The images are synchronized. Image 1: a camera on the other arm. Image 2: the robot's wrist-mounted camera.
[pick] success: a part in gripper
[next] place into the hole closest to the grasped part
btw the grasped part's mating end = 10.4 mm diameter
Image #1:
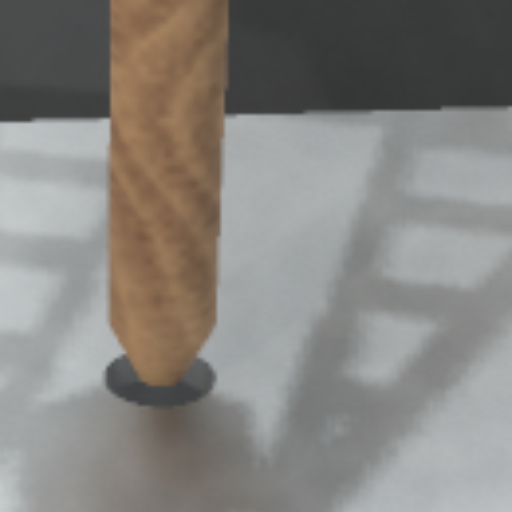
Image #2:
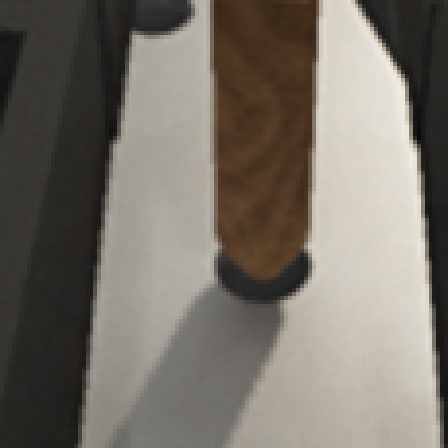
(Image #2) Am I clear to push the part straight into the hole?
Yes. It's lined up and straight, so push it straight in.
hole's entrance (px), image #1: (159, 376)
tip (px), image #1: (160, 375)
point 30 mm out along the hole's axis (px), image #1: (165, 93)
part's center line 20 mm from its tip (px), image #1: (165, 192)
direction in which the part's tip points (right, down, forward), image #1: [0.02, 0.87, 0.50]
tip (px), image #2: (262, 265)
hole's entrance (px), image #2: (263, 265)
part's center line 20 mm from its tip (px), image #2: (263, 144)
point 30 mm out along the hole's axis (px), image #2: (266, 75)
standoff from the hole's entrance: 0.2 mm
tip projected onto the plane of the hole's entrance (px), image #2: (262, 266)
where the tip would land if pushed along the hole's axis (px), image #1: (160, 376)

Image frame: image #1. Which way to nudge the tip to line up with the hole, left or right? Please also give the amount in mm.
left, 0.1 mm
